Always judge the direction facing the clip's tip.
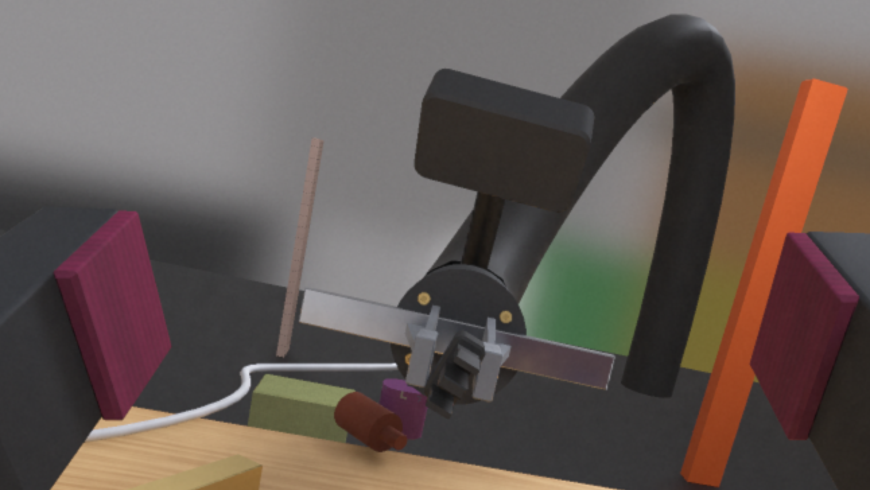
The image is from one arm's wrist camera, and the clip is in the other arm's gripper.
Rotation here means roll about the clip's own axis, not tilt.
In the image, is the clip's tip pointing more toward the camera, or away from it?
toward
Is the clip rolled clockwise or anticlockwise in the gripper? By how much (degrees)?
clockwise, 19°
